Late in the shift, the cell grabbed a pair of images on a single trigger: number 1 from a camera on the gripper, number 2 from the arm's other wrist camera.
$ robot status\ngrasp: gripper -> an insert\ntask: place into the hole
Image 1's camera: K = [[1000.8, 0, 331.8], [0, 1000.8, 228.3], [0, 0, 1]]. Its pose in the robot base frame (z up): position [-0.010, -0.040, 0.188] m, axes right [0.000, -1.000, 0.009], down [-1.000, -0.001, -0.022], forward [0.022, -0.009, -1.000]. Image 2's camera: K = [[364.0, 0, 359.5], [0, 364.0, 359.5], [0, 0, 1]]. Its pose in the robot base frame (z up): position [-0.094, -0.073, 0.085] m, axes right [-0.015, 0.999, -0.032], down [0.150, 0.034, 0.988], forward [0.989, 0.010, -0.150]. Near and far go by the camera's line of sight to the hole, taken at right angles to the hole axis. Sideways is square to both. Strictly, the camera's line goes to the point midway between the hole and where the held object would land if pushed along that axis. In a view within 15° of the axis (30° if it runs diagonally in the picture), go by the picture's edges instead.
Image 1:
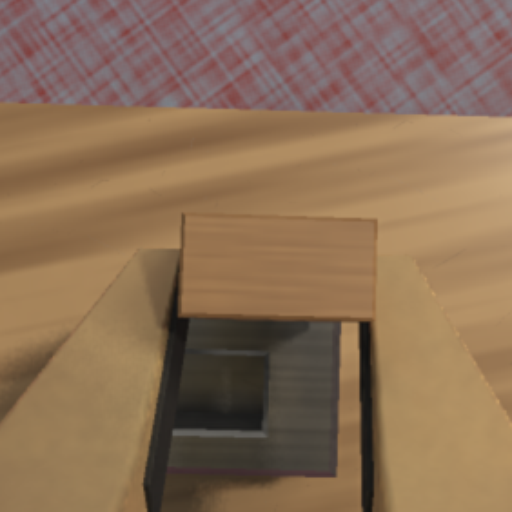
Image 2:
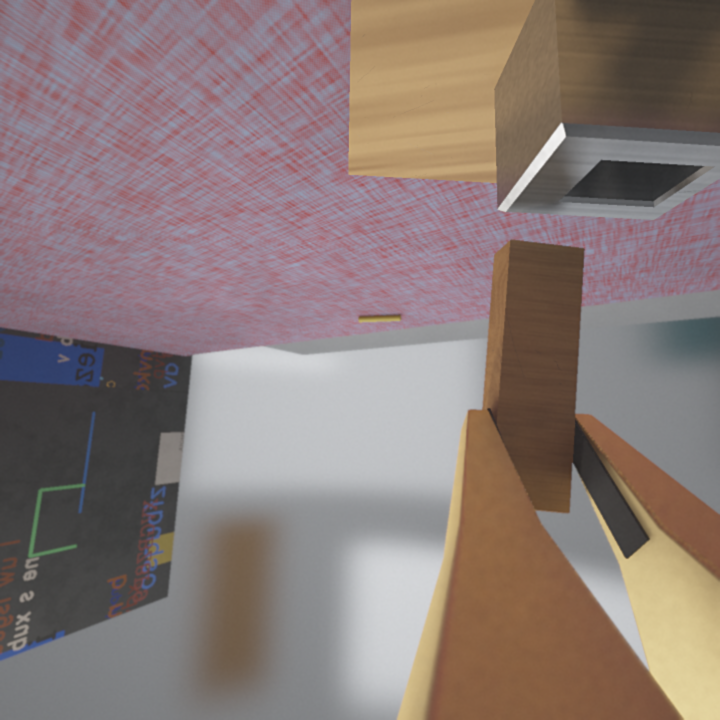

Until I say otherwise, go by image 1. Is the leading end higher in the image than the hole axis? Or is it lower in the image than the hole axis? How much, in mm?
higher, 15.4 mm
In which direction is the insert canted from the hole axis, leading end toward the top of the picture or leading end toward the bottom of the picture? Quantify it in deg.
down, 4°
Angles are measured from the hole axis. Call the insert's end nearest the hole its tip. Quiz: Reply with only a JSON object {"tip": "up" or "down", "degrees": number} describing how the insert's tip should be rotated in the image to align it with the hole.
{"tip": "up", "degrees": 4}
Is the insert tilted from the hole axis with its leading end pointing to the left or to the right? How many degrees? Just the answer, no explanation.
left, 4°
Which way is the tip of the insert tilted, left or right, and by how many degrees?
Left, 4 degrees
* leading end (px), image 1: [268, 289]
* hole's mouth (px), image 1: [198, 392]
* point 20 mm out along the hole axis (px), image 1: [179, 414]
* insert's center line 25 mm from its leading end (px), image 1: [271, 282]
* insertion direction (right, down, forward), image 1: [-0.01, 0.02, 1.00]
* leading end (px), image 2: [537, 250]
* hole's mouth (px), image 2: [630, 185]
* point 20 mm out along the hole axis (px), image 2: [638, 285]
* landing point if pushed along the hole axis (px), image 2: [536, 225]
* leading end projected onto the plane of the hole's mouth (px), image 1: [270, 287]
